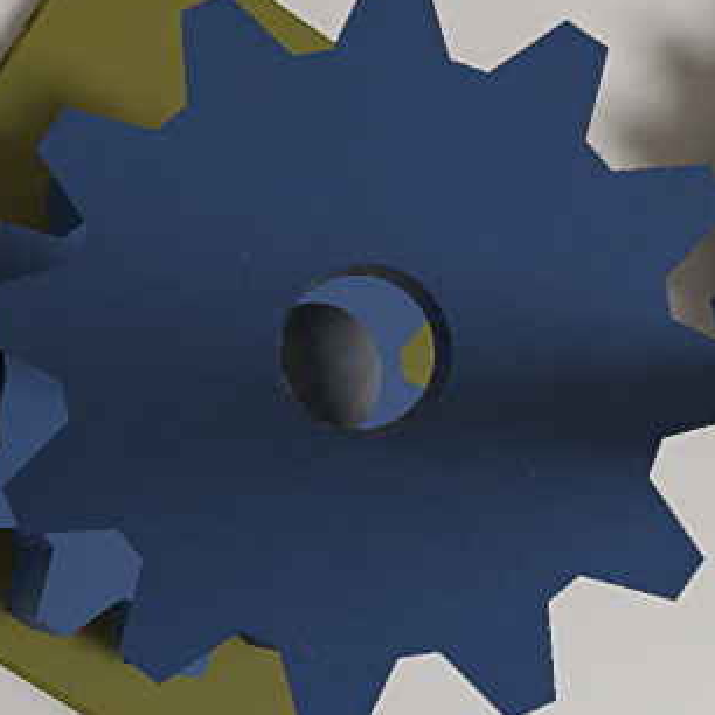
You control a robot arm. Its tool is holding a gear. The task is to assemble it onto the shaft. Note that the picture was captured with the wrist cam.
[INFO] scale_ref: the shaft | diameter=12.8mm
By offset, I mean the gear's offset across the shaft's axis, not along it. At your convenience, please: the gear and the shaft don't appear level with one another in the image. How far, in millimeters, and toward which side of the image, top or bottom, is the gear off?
Toward the top, 1 mm
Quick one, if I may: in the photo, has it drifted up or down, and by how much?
Up, 1 mm
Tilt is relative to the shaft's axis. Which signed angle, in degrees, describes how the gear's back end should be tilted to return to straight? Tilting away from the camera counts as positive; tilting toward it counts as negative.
+20°
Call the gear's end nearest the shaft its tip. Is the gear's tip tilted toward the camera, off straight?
No.
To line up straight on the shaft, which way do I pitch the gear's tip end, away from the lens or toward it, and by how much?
Toward the lens, 20°
